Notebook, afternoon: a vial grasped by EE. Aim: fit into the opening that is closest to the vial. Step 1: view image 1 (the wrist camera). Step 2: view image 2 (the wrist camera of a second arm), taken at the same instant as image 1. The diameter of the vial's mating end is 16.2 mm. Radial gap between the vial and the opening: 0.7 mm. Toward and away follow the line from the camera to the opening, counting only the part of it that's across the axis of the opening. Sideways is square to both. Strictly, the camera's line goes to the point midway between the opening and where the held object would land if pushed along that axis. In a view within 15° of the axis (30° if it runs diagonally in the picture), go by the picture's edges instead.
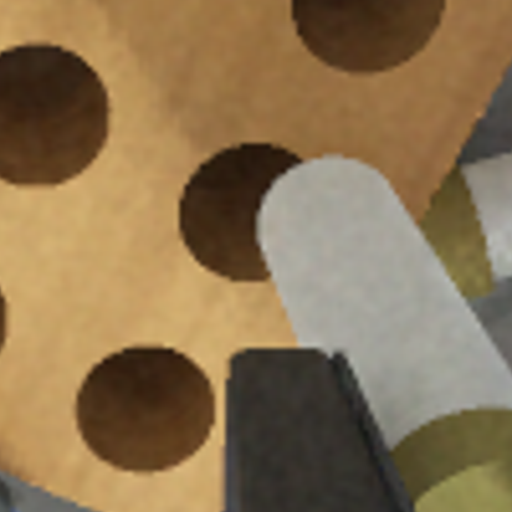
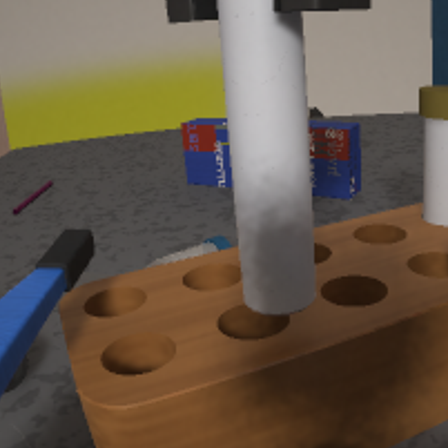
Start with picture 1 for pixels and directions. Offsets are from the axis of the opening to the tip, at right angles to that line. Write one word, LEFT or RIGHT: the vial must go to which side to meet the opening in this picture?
LEFT

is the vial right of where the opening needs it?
yes

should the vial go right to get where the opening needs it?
no
